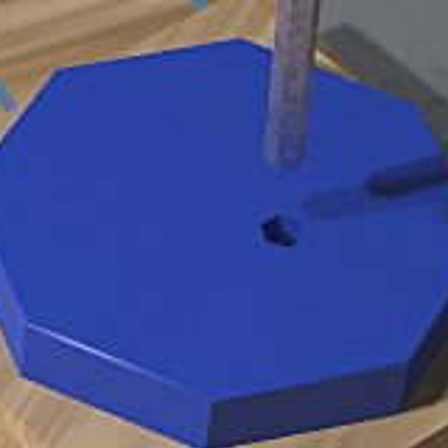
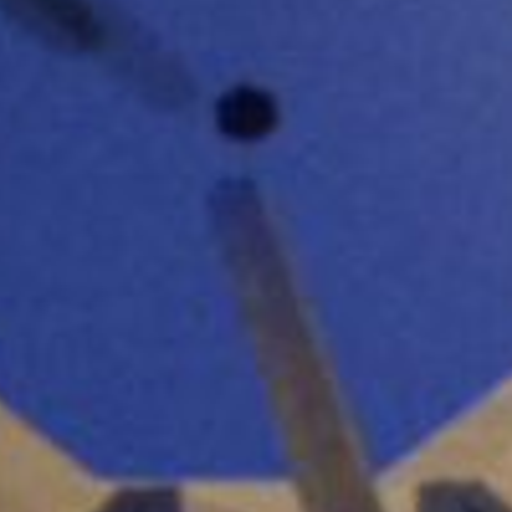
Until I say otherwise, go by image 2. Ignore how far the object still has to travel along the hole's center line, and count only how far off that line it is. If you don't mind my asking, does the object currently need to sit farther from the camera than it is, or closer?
closer
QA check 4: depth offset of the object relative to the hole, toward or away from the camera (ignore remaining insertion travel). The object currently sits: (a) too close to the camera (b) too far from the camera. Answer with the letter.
b
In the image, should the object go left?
No
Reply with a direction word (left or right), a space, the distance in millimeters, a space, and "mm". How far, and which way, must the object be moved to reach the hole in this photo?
right 1.2 mm
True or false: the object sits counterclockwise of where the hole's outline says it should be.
True.
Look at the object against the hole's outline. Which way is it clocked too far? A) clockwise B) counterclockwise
B
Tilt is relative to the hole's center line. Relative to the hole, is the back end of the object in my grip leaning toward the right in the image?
Yes
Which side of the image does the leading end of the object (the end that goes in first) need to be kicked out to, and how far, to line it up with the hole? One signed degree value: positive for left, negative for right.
-8°
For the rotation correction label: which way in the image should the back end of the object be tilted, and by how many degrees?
Left, 8°
